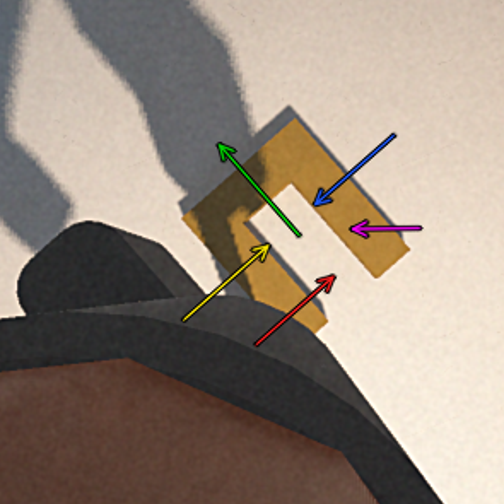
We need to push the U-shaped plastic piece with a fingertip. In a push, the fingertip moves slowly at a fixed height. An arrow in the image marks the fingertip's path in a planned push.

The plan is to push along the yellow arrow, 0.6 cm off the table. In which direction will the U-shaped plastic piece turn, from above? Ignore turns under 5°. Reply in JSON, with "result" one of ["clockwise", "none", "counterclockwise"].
{"result": "none"}
